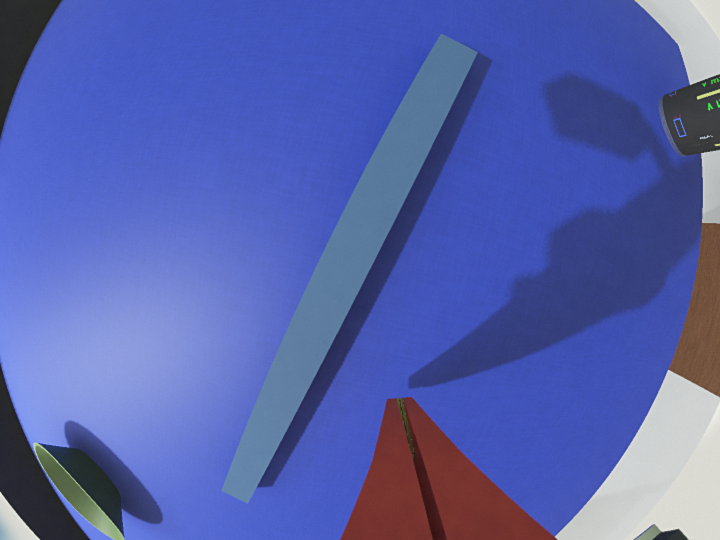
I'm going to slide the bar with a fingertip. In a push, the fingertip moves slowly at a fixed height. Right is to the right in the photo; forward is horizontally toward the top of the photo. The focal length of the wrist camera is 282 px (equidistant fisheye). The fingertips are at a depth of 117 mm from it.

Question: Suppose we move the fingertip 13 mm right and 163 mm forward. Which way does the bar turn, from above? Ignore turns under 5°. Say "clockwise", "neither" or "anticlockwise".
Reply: anticlockwise
